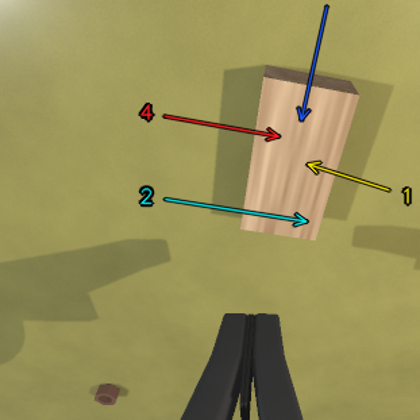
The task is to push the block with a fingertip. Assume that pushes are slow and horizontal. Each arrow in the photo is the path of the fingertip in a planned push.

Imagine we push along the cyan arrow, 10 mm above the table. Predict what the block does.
It slides, and turns counterclockwise by about 50° (seen from above).
